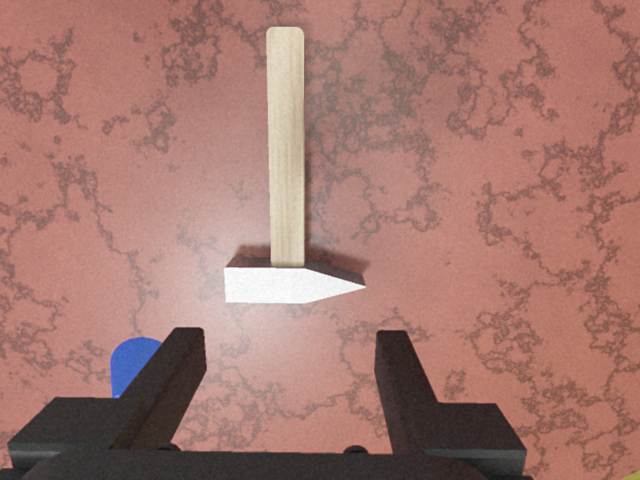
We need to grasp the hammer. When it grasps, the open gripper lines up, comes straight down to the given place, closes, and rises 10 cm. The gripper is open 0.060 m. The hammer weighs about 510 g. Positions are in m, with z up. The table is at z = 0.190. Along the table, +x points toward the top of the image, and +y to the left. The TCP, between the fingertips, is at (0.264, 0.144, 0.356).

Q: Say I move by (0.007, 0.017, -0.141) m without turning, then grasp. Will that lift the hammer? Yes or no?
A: No
